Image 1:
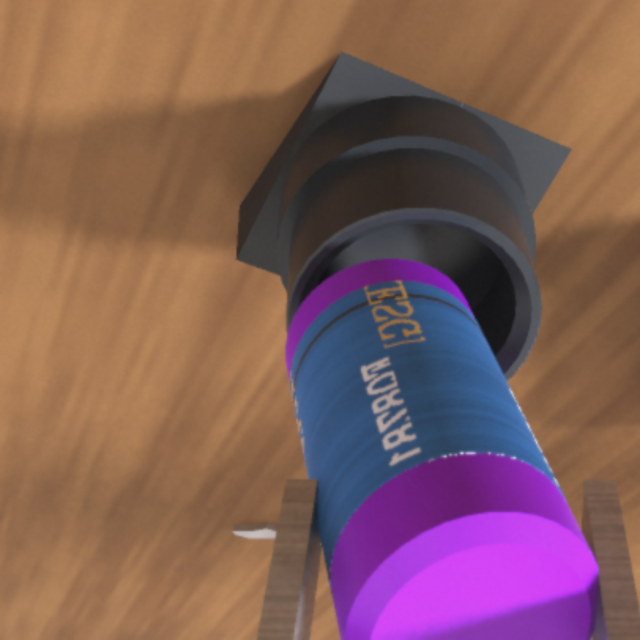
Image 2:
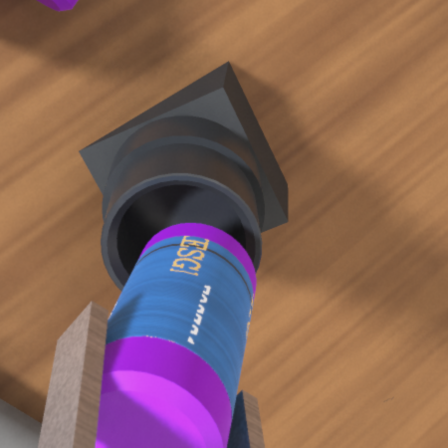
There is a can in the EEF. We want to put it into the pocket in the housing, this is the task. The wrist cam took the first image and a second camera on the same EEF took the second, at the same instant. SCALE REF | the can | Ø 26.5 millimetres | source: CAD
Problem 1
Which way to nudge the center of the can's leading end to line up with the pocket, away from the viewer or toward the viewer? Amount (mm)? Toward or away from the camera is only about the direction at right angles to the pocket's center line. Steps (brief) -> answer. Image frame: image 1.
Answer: Image 1: leading end at [378, 335], pocket at [415, 320]
Image 2: leading end at [198, 272], pocket at [180, 248]
Let g be the gap along the axis, d the offset away from image 1's camera, and s the offset to the right in image 1
s ≈ -5.4 mm
In image 1 it looks 1.6 mm out along the axis: 0.59 g + 0.8 d + 0.02 s = 1.6
In image 2 it looks 5.2 mm out along the axis: 0.5 g - 0.74 d - 0.45 s = 5.2
Solving: g = 4.2 mm, d = -0.9 mm
=> Away, 0.9 mm
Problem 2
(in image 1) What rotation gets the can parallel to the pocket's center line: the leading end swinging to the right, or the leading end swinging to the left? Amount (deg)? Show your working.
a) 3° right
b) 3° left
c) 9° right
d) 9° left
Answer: Leading end at [378, 335]
50 mm back along its center line: [468, 600]
If it were straight, that would be at [396, 639]
The difference has a component of 75.5 px to the right
At about 9.9 px/mm, that's 75.5 / 9.9 = 7.6 mm
Its rear end leans asin(7.6 / 50) = 9° that way, so its leading end points to the left
=> c
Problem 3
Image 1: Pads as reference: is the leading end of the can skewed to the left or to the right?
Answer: Left
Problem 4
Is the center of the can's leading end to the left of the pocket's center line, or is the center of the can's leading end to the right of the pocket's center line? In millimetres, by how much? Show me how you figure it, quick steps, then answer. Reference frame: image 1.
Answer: Leading end at [378, 335], pocket at [415, 320]
Gap along the axis ≈ 4.1 mm
Pushed straight in, it lands at [377, 318]
Its miss has a component of 38.0 px to the left
Scale that way ≈ 6.97 px/mm
Offset = 38.0 / 6.97 = 5.5 mm
=> Left, 5.5 mm
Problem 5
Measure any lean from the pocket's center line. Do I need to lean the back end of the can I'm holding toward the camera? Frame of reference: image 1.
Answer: No.
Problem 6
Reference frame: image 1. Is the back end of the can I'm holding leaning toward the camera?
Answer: Yes.
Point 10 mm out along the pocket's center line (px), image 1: [420, 364]
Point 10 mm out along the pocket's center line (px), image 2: [179, 271]
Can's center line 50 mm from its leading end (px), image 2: [144, 430]
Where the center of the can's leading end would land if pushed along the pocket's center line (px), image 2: [198, 263]
